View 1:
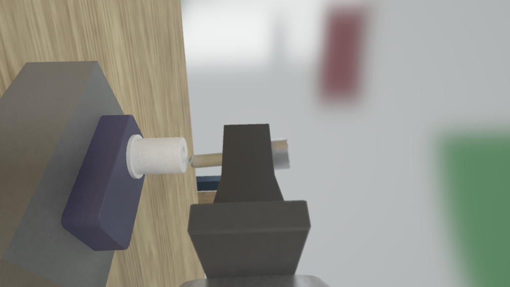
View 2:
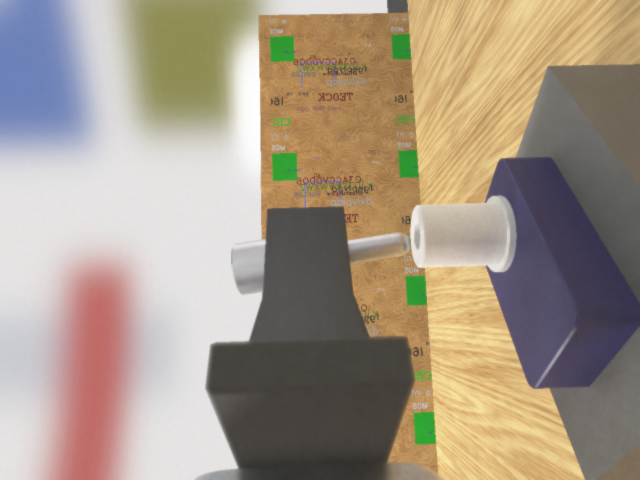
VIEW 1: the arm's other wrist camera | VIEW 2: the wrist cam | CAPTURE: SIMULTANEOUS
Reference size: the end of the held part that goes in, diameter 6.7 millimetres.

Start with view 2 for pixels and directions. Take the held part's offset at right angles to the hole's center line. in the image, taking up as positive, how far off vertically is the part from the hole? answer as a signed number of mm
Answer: -2 mm
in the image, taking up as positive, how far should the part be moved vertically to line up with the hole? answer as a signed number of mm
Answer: +2 mm
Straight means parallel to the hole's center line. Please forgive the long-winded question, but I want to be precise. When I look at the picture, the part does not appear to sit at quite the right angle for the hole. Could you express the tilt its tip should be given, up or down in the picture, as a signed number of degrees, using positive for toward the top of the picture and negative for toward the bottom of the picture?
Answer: -7°
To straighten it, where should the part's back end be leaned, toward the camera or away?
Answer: It should be leaned toward the camera.
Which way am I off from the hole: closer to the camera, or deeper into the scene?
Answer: Closer to the camera.
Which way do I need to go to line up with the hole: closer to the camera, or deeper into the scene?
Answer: Deeper into the scene.
